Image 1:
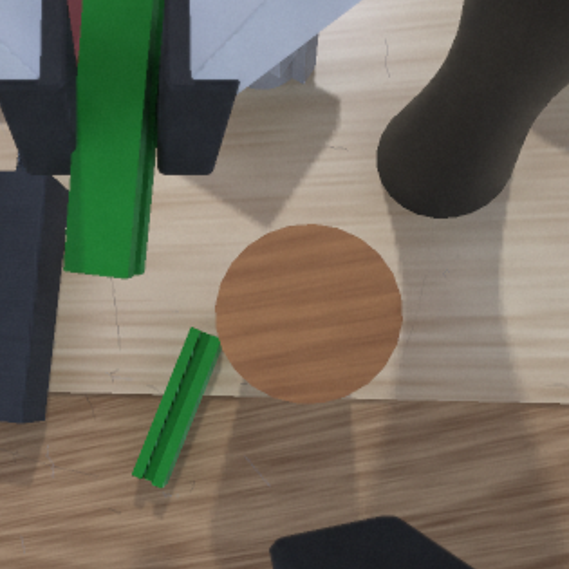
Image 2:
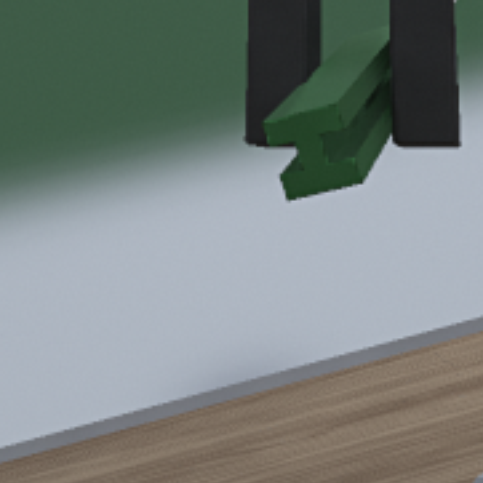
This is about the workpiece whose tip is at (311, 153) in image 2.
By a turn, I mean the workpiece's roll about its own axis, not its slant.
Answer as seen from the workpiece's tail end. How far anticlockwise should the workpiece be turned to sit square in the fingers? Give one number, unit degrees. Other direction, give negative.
+15
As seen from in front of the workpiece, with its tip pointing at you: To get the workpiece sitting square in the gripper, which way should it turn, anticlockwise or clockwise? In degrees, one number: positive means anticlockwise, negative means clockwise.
-15
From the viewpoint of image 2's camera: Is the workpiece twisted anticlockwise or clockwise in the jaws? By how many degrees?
15 degrees anticlockwise
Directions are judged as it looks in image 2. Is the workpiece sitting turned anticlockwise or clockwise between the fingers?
Anticlockwise
